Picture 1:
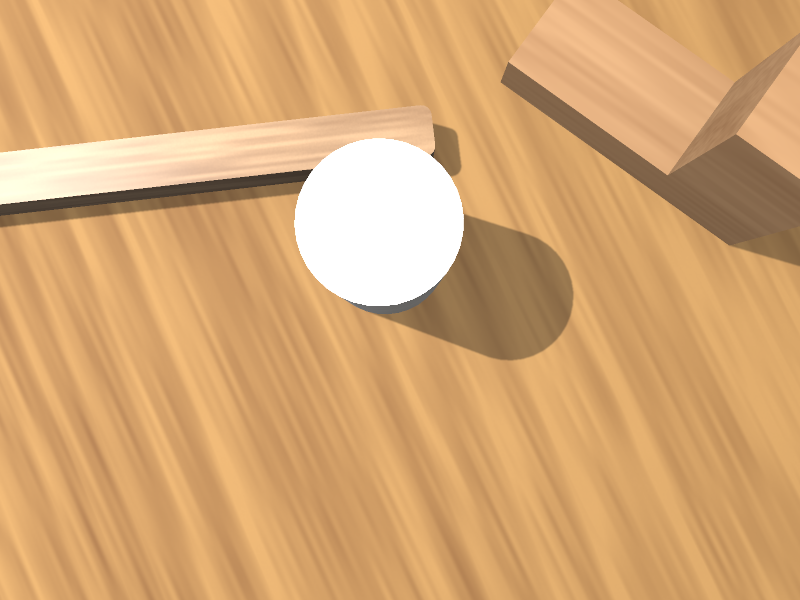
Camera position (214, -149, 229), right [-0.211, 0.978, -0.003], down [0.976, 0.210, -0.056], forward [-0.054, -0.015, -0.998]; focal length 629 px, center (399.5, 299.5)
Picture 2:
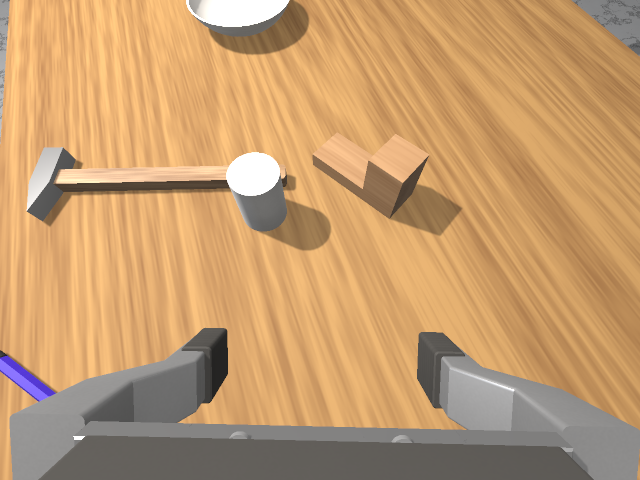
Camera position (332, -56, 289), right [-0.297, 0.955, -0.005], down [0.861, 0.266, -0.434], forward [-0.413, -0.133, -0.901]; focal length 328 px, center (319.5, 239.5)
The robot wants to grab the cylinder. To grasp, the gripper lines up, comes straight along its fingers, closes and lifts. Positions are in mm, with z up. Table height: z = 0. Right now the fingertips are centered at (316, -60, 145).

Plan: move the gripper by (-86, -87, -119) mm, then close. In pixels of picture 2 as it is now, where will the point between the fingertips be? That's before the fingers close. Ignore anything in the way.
(257, 243)

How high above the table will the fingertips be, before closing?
25 mm

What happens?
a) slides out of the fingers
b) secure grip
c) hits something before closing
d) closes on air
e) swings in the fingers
d
